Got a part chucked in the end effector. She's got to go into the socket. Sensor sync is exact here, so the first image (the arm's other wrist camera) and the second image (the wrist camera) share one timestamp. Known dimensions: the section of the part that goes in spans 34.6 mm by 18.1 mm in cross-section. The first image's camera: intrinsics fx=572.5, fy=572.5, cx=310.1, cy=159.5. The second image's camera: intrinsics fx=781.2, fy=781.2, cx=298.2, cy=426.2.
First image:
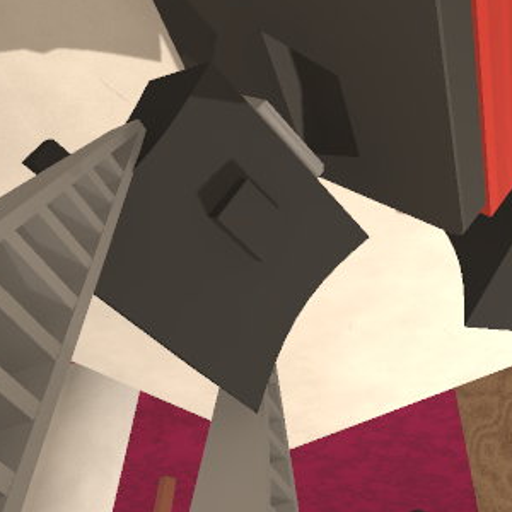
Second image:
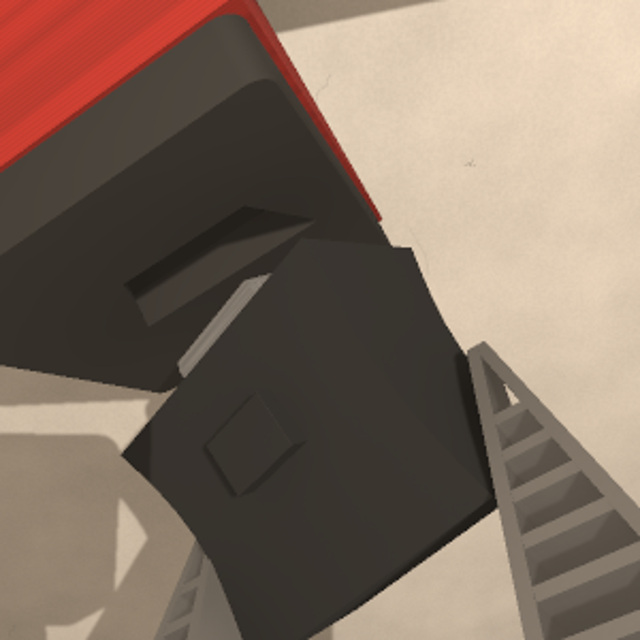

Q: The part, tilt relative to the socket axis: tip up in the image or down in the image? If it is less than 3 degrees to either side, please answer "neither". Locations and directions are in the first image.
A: up
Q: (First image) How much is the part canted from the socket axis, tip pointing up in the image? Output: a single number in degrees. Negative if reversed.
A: 9
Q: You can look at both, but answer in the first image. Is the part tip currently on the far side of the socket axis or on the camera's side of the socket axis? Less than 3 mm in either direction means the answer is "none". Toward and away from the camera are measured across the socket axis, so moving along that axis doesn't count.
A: none
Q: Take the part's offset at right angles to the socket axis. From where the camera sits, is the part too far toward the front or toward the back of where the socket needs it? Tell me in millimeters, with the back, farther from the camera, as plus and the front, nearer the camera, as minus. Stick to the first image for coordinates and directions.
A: +1.8 mm
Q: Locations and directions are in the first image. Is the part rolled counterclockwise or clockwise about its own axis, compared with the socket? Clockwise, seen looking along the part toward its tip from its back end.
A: counterclockwise
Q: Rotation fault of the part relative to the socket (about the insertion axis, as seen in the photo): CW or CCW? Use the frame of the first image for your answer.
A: CCW
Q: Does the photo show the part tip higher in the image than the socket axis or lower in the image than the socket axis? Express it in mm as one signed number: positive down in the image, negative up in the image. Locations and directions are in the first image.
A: -1.6
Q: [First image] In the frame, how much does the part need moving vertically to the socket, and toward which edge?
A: 1.6 mm, toward the bottom edge
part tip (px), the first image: [276, 135]
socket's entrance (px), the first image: [315, 107]
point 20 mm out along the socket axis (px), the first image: [260, 158]
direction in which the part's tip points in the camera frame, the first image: [0.54, -0.74, 0.39]
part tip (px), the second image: [242, 321]
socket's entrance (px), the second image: [208, 261]
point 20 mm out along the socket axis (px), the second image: [256, 357]
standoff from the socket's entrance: 12.1 mm
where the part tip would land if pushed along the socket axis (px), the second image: [213, 264]
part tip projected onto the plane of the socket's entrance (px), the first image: [308, 105]
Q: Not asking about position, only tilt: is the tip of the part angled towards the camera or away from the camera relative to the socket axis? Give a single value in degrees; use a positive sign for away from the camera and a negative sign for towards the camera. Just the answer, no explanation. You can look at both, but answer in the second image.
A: 6
